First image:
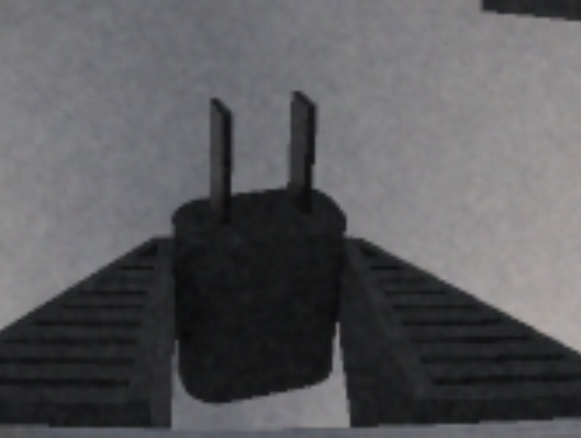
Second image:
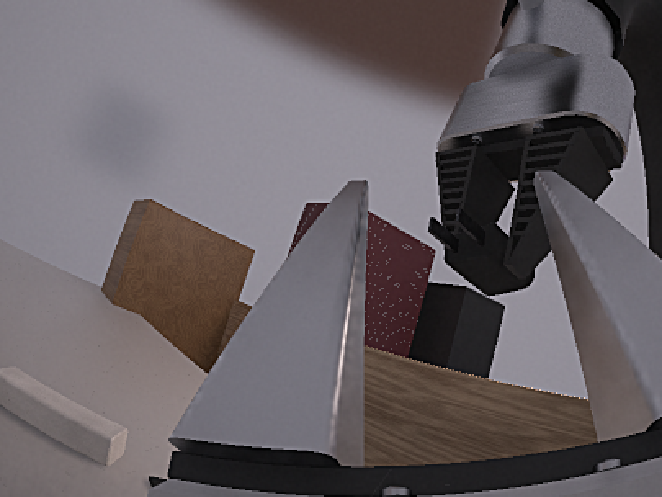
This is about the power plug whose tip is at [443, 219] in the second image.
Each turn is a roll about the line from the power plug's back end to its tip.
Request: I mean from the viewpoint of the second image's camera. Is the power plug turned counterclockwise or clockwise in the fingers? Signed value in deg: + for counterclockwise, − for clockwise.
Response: +16
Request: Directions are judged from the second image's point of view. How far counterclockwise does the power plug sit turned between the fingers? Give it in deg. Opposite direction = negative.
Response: +16
